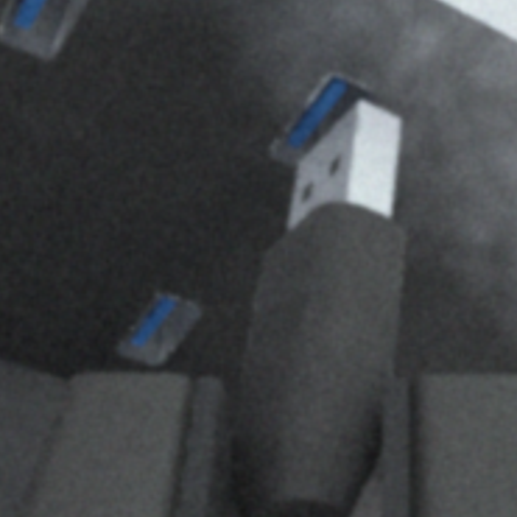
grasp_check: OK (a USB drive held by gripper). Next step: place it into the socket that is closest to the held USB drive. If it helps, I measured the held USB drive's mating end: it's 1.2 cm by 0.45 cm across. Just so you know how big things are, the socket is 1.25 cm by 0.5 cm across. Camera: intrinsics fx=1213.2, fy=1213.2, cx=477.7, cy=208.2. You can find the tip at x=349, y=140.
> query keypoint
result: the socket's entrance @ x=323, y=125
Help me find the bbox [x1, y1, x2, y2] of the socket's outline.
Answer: [270, 73, 378, 173]
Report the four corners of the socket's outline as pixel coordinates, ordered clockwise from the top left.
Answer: x=333, y=73, x=378, y=95, x=314, y=173, x=270, y=154
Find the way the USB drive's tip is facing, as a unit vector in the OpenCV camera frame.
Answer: [0.05, -0.81, 0.58]
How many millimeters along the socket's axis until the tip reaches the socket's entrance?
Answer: 3.9 mm
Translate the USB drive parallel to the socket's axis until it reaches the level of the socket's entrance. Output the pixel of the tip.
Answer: x=350, y=112
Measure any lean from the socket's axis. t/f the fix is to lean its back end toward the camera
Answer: true
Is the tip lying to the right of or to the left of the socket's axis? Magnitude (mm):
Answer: Right, 2.6 mm
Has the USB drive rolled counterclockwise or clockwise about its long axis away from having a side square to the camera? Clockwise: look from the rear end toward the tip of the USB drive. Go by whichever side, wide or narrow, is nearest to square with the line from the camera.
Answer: Clockwise
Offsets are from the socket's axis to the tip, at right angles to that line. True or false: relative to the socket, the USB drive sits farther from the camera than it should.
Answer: False
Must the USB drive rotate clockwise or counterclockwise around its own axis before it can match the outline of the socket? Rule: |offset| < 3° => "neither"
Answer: neither
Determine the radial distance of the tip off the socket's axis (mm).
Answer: 3.2 mm
